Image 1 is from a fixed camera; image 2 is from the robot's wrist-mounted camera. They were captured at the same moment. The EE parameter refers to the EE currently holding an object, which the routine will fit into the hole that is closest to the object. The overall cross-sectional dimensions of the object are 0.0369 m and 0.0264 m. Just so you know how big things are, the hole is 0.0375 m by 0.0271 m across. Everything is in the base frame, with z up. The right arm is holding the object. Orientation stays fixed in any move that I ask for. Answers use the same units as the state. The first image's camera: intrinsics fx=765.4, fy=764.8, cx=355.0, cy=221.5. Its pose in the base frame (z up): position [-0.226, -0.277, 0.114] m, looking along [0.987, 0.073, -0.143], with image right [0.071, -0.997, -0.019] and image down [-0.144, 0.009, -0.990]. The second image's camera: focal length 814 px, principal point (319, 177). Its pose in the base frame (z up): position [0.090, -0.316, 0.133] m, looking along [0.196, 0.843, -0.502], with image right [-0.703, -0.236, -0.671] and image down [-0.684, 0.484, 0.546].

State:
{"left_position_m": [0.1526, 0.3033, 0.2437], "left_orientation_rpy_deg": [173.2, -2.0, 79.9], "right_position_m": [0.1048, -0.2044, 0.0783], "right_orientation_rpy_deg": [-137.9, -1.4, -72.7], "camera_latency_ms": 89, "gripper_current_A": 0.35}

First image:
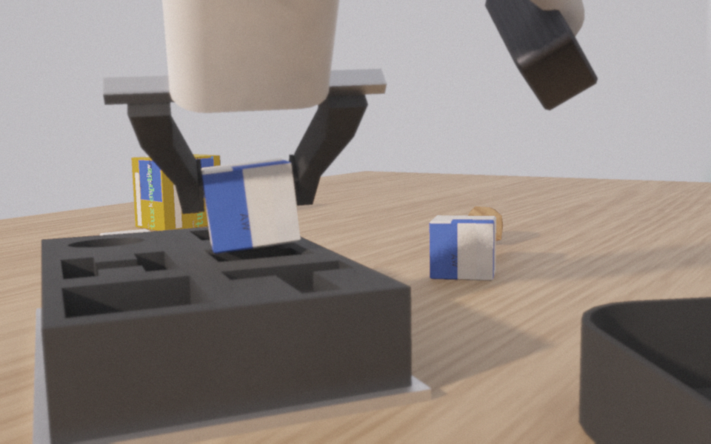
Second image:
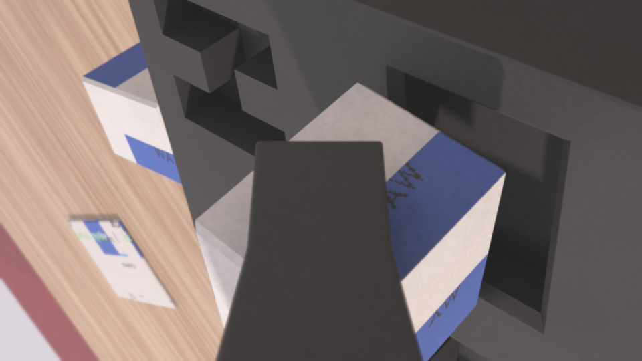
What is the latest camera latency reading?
89 ms
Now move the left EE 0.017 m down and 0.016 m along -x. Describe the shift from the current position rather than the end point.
[-0.0160, 0.0000, -0.0170]
